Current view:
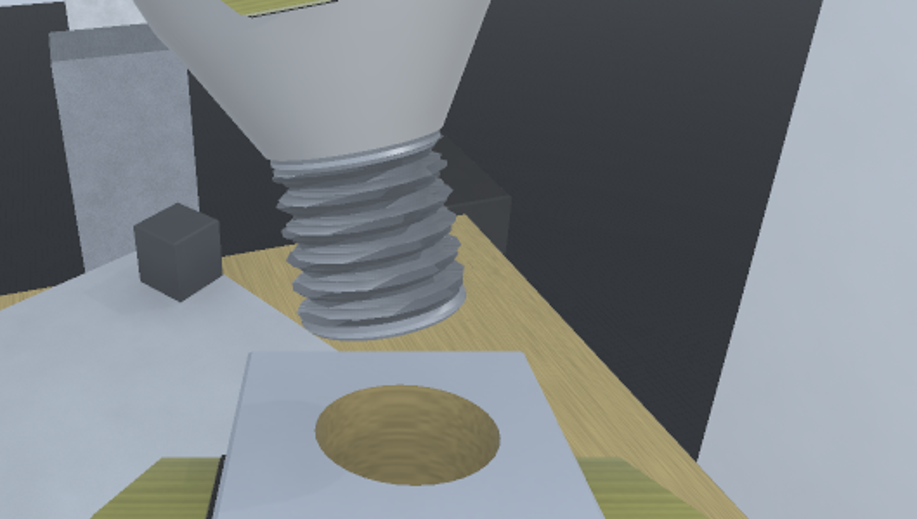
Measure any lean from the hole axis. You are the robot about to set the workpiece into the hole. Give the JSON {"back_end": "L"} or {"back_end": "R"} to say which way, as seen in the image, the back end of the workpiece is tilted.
{"back_end": "L"}
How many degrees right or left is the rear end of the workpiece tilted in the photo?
11° left.
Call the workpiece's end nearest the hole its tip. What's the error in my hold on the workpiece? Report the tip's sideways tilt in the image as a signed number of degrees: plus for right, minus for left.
11°
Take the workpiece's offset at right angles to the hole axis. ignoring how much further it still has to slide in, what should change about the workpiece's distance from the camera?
make it closer
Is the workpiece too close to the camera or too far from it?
Too far
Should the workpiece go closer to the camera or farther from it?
Closer
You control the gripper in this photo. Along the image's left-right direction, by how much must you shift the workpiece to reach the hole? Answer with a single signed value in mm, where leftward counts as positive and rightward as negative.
-2.5 mm
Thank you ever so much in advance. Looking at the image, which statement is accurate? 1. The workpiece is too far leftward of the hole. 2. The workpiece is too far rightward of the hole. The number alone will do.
1
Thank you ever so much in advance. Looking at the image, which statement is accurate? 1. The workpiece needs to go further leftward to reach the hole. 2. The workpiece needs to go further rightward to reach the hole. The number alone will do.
2
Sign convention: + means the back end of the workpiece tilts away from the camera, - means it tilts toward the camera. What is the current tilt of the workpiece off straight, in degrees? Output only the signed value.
+4
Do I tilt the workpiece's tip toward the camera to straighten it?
No.
